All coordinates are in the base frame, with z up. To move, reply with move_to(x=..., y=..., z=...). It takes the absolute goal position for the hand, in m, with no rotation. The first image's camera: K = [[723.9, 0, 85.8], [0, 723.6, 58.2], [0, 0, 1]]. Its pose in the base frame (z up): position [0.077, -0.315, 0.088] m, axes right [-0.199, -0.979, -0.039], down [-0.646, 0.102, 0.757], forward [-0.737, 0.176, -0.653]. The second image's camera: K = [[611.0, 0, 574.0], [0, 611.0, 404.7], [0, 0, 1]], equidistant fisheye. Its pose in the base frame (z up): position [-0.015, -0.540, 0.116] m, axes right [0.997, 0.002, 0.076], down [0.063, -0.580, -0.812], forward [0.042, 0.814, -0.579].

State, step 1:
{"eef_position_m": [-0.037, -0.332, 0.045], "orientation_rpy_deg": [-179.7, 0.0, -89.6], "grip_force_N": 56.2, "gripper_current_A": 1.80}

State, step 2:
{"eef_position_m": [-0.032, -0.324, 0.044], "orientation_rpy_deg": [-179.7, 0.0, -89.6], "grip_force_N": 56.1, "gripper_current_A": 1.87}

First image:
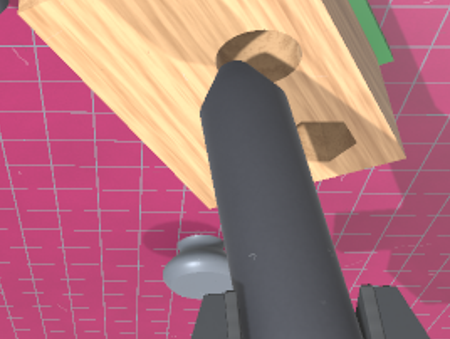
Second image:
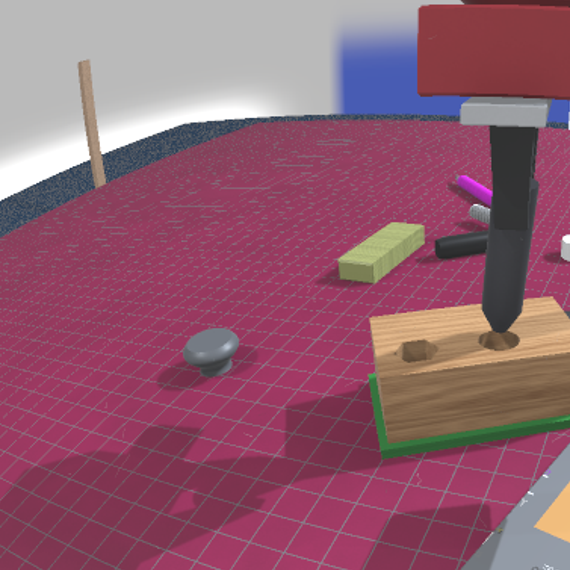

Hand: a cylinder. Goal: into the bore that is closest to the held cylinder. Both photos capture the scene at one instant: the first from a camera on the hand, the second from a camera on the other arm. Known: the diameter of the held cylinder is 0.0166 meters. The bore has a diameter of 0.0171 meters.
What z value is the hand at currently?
0.044
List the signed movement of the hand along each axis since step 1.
[0.005, 0.008, -0.001]
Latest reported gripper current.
1.87 A
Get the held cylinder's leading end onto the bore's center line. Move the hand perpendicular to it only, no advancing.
move_to(x=-0.032, y=-0.329, z=0.044)
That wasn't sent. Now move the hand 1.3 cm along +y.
move_to(x=-0.032, y=-0.311, z=0.044)
